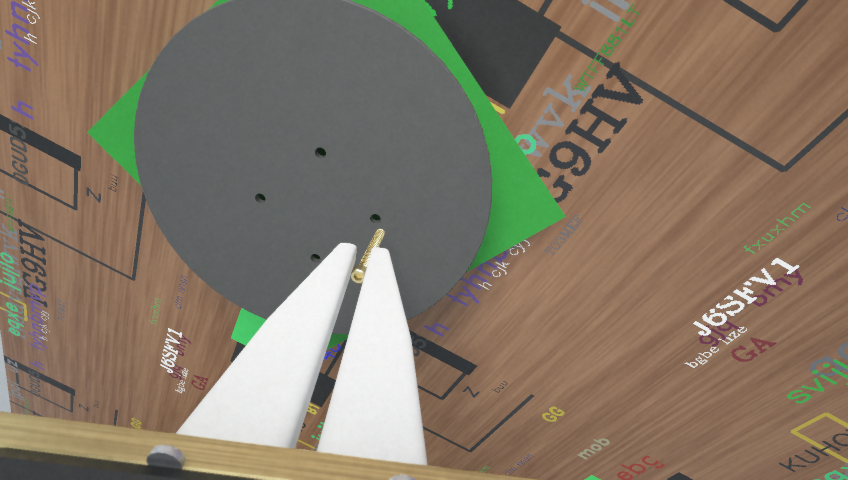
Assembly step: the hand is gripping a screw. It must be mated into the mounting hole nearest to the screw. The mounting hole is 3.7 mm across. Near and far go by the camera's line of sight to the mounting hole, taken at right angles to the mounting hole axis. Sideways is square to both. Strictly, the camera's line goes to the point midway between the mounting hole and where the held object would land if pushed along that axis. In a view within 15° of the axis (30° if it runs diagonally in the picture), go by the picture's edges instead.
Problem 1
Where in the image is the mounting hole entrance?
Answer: (375, 218)
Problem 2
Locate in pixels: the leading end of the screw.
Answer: (380, 232)
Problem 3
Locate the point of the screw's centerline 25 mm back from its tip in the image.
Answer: (360, 271)
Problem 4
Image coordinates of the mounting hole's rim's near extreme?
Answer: (377, 214)
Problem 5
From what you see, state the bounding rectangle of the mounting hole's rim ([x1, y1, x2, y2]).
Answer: [370, 214, 380, 223]
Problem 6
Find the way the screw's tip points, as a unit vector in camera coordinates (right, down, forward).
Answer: [0.15, -0.47, 0.87]
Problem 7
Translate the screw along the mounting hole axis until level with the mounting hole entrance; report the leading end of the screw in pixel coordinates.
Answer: (384, 223)
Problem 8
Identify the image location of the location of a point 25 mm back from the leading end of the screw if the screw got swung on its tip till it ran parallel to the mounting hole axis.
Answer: (365, 272)
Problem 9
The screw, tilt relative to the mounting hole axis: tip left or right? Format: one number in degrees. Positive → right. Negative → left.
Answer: 3
